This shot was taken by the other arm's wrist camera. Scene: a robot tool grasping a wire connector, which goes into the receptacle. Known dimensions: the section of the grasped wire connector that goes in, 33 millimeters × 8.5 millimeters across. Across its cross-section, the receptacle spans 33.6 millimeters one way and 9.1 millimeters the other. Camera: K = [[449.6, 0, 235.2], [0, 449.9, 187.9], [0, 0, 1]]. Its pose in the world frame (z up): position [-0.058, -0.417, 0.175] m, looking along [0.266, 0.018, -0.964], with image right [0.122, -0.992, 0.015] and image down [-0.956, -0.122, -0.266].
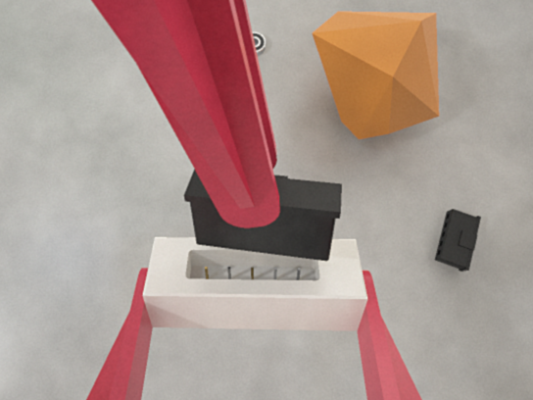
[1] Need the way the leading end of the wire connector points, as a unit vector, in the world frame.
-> [-0.51, -0.12, -0.85]
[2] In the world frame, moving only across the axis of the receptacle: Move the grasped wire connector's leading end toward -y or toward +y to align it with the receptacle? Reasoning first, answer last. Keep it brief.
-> Move to the right ≈ -2.6 mm, along [0.10, -0.99, 0.06]
Move away from the viewer ≈ -3.2 mm, along [0.86, 0.05, -0.50]
y: -2.6 × -0.99 + -3.2 × 0.05 = 2.4 mm
Answer: +y
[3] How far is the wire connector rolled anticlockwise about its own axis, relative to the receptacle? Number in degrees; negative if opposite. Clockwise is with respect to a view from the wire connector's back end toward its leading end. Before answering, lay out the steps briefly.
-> Across its leading end, its midline runs from [199, 232] to [329, 248]
Matched to the receptacle, that would run from [197, 240] to [329, 240]
So it's rolled about 9° clockwise
Answer: -9
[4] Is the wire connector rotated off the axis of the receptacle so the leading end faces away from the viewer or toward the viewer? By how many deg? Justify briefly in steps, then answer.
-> If it were straight, the wire connector would be seen about 39° from end-on
It's seen about 40° from end-on
Its back end leans 40 - 39 = 1° away from the viewer, so its leading end points toward the viewer
Answer: Toward, 1 deg
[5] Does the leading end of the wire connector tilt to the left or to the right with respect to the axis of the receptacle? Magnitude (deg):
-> Right, 1 deg
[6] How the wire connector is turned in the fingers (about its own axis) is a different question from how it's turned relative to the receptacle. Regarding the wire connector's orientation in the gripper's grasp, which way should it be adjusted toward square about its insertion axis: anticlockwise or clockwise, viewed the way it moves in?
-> Anticlockwise
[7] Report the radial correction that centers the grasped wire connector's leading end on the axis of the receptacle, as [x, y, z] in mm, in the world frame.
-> [-3.0, 2.4, 1.4]
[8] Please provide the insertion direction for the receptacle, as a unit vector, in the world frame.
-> [-0.49, -0.10, -0.86]
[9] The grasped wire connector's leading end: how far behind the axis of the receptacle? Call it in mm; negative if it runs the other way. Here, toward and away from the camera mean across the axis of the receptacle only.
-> 3.2
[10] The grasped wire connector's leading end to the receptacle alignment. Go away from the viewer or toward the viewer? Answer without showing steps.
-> Toward
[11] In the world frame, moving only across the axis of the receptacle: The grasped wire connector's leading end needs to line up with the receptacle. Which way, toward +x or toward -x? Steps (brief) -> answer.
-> Move to the right ≈ -2.6 mm, along [0.10, -0.99, 0.06]
Move away from the viewer ≈ -3.2 mm, along [0.86, 0.05, -0.50]
x: -2.6 × 0.1 + -3.2 × 0.86 = -3.0 mm
Answer: -x
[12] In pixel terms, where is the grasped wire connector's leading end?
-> [263, 240]
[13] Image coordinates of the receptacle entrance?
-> [252, 264]
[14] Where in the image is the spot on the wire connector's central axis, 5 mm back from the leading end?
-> [263, 227]
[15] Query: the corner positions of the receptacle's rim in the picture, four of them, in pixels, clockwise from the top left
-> [188, 249], [316, 251], [320, 280], [184, 278]
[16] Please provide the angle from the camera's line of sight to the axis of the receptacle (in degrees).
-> 36 deg
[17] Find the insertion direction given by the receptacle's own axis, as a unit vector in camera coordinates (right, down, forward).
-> [0.03, 0.71, 0.70]
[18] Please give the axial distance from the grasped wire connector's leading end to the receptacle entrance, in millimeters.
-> 6.0 mm
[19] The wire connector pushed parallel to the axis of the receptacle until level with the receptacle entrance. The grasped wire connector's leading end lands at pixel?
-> [262, 254]
